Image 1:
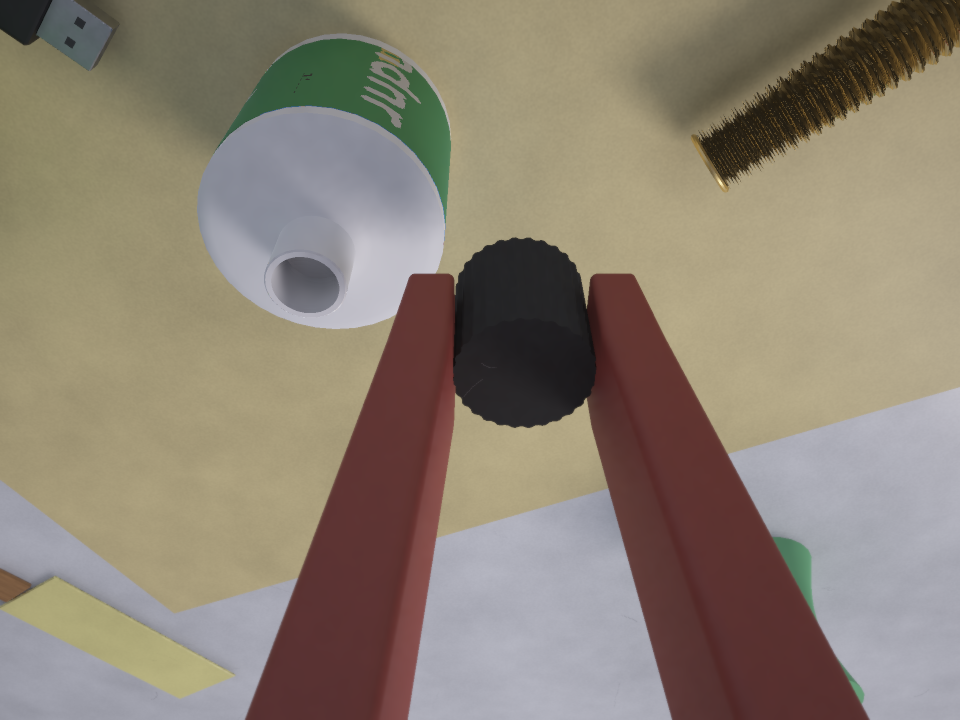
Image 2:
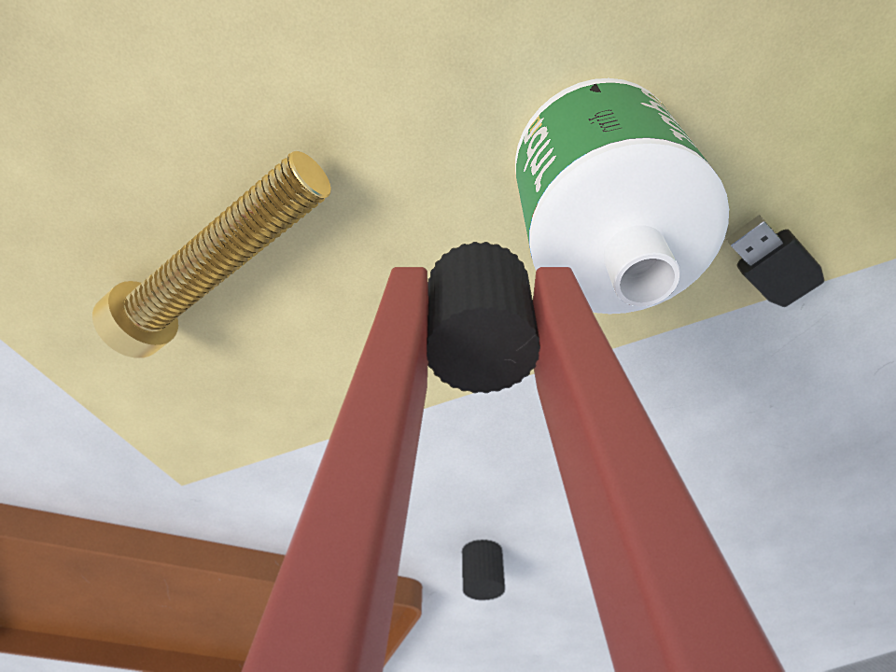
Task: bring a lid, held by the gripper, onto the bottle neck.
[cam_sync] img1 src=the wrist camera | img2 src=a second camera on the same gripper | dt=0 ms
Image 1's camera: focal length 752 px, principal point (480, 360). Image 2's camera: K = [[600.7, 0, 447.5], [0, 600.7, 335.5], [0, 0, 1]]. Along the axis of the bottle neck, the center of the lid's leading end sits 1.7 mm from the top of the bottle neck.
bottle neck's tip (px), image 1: (305, 285)
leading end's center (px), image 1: (518, 292)
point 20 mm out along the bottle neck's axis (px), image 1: (282, 358)
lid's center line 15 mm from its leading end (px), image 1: (522, 346)
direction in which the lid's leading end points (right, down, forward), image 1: [0.00, -0.64, 0.77]
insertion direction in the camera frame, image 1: [0.00, -0.64, 0.77]
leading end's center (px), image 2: (478, 285)
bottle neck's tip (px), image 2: (647, 281)
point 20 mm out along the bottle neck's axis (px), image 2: (673, 340)
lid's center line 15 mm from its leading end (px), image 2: (481, 328)
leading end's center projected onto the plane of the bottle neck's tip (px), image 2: (478, 280)
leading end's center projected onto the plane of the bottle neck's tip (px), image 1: (518, 286)

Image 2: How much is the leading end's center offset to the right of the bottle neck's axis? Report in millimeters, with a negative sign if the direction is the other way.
-35

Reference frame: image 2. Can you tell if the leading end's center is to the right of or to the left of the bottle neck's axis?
left

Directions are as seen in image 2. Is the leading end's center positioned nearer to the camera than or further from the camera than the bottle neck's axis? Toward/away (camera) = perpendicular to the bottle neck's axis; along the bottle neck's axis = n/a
nearer

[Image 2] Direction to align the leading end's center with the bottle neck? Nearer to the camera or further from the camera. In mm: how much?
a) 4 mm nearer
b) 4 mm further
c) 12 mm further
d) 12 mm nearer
c
